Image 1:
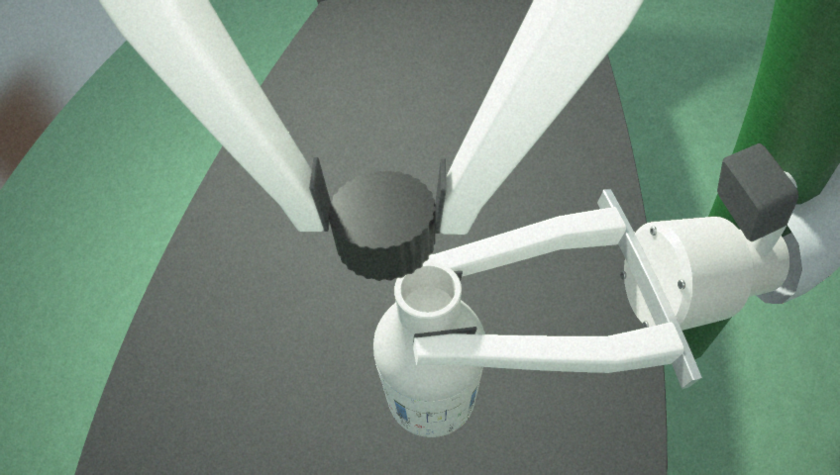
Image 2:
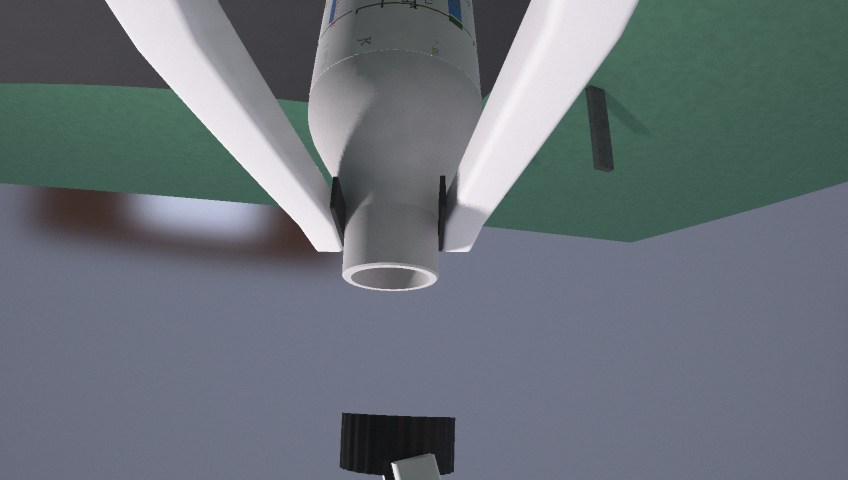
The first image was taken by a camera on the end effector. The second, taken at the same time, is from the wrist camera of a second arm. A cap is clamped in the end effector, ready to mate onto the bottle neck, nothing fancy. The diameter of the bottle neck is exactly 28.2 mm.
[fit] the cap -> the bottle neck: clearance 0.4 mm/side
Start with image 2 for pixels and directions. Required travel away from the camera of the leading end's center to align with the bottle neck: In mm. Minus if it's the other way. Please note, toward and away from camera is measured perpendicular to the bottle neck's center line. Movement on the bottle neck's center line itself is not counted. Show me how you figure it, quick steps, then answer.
Image 2: leading end at (398, 415), bottle neck at (390, 279)
Image 1: leading end at (385, 239), bottle neck at (427, 288)
Let g be the gap along the axis, d the offset away from image 2's camera, and s the offset to the right in image 2
s ≈ 2.9 mm
In image 2 it looks 41.8 mm out along the axis: 0.96 g + 0.27 d = 41.8
In image 1 it looks -14.0 mm across the axis (right is positive): -1.0 d + 0.09 s = -14.0
Solving: g = 39.5 mm, d = 14.3 mm
Answer: -14.3

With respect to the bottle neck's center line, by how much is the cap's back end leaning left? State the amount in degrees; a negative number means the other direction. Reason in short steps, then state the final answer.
Leading end at (398, 415)
10 mm back along its center line: (397, 447)
If it were straight, that would be at (398, 447)
The difference has a component of 1.0 px left
At about 3.31 px/mm, that's 1.0 / 3.31 = 0.3 mm
Its back end leans asin(0.3 / 10) = 2° that way, so its leading end points right
Answer: +2

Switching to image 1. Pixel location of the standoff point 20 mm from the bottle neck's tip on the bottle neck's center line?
(426, 261)

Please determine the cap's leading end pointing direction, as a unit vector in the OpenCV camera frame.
[0.03, 0.64, 0.77]

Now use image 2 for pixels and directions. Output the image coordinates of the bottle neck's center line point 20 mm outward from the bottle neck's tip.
(389, 347)

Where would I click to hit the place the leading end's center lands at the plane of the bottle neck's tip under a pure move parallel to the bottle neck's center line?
(399, 291)

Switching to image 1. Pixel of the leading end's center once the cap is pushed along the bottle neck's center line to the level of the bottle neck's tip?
(394, 298)
